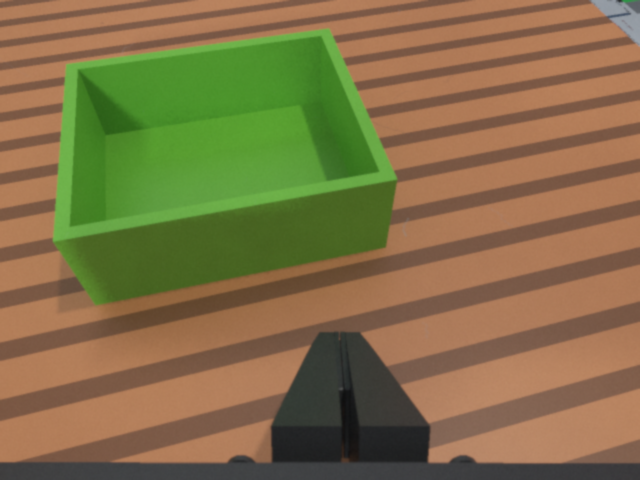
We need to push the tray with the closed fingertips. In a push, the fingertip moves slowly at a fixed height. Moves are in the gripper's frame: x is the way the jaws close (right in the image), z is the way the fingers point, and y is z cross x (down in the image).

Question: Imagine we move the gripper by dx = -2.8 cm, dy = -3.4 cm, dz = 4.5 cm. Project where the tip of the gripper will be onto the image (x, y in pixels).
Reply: (249, 197)

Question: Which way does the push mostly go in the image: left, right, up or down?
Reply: up

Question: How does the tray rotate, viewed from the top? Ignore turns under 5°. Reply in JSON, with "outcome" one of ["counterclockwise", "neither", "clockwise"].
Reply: {"outcome": "neither"}

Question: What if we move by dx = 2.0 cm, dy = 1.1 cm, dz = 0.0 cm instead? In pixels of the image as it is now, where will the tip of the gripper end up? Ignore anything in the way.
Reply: (412, 397)

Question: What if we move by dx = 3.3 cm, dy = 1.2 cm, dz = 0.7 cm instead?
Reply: (456, 386)

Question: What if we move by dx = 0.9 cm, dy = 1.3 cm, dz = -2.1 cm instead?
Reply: (379, 456)
